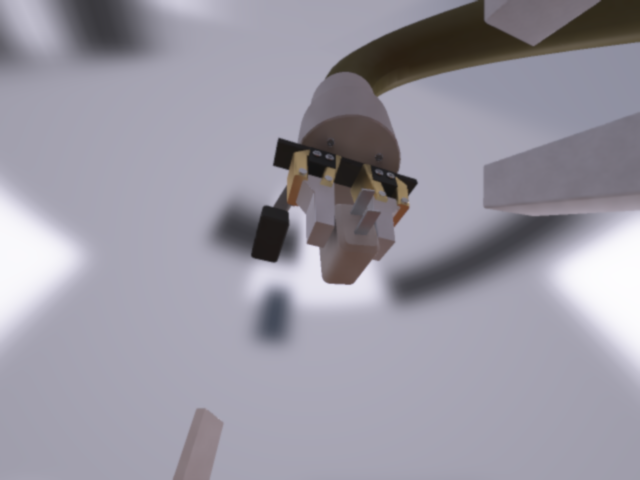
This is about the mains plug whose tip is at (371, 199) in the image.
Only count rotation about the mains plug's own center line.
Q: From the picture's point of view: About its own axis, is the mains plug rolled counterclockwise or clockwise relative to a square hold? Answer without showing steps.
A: counterclockwise

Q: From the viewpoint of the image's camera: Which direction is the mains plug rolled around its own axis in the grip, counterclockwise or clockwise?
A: counterclockwise

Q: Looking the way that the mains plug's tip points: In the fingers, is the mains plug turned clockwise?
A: yes

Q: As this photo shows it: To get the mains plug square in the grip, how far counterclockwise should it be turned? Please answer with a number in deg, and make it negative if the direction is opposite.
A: -8
